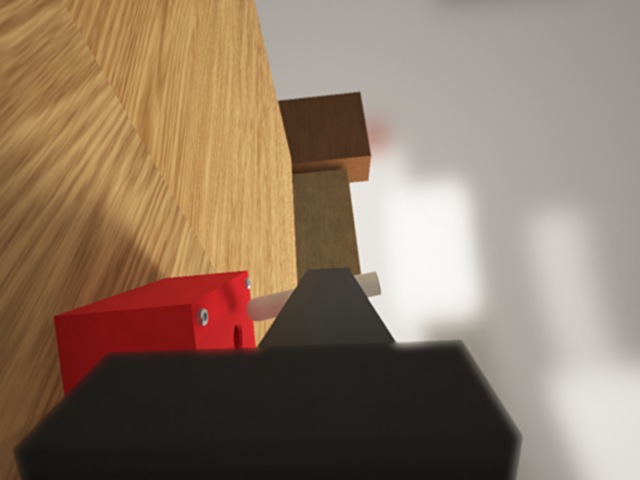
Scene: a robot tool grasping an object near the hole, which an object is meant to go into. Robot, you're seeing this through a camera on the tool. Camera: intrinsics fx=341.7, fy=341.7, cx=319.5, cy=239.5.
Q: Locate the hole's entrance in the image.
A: (238, 338)

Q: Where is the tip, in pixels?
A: (246, 311)

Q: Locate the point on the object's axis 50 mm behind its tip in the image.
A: (361, 286)

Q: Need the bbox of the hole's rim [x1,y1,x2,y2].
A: [234, 324, 242, 351]

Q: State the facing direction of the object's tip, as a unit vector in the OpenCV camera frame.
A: [-0.98, 0.22, 0.01]

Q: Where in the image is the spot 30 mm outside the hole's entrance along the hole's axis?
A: (310, 331)

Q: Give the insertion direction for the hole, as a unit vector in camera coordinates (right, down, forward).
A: [-0.99, 0.10, 0.03]

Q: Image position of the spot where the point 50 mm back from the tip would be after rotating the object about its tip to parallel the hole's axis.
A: (364, 301)

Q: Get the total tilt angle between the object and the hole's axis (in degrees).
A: 7 degrees
